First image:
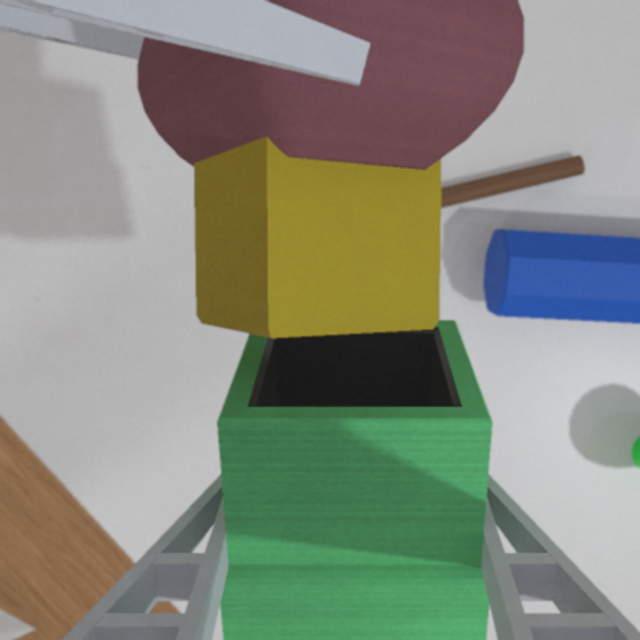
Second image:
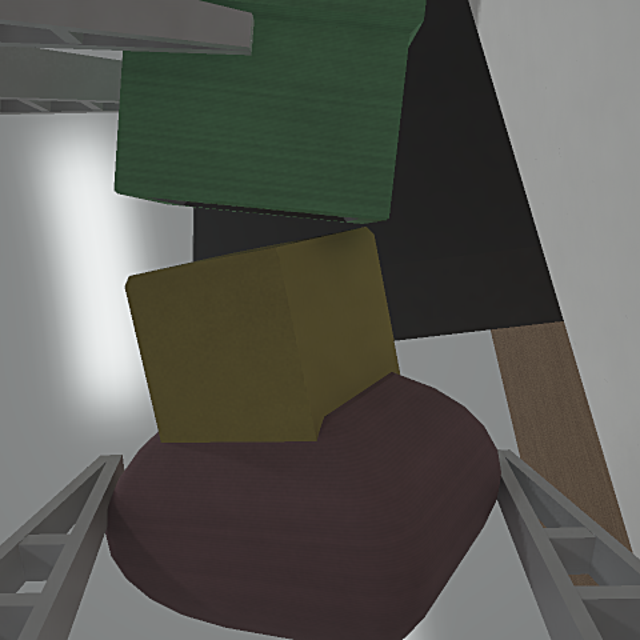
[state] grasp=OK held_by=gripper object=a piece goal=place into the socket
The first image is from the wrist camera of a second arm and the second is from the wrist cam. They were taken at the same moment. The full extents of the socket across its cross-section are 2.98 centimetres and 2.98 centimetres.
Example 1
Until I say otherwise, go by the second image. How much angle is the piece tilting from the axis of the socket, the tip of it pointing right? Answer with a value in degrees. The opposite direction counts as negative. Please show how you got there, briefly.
Tip at (252, 250)
50 mm back along its center line: (312, 539)
If it were straight, that would be at (225, 543)
The difference has a component of 85.9 px right
At about 5.86 px/mm, that's 85.9 / 5.86 = 14.7 mm
Its rear end leans asin(14.7 / 50) = 17° that way, so its tip points left
Answer: -17
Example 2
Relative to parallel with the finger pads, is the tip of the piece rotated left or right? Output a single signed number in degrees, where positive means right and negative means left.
-11
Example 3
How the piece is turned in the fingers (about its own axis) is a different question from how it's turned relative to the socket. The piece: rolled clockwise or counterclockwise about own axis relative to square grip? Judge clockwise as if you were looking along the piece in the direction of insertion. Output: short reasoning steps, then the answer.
Across its tip, its midline runs from (187, 263) to (326, 235)
Square in the fingers, that would run from (167, 267) to (337, 233)
So it's rolled about 32° counterclockwise
Answer: Counterclockwise
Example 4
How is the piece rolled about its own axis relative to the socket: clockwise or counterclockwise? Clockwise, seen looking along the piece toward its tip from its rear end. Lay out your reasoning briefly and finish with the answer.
Across its tip, its midline runs from (187, 263) to (326, 235)
Matched to the socket, that would run from (167, 267) to (337, 233)
So it's rolled about 32° counterclockwise
Answer: Counterclockwise
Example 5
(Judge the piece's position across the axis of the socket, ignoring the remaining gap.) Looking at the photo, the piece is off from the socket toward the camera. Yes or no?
Yes
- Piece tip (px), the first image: (312, 326)
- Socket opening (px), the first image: (354, 361)
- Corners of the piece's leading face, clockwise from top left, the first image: (201, 323), (342, 318), (432, 329), (271, 338)
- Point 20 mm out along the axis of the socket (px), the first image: (354, 246)
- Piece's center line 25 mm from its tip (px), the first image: (312, 172)
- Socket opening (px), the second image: (259, 211)
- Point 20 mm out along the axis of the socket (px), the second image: (249, 327)
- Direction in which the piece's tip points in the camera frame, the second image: [-0.20, -0.97, -0.12]
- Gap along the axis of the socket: 6.5 mm
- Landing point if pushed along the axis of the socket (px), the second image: (255, 209)
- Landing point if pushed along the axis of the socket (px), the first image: (313, 362)
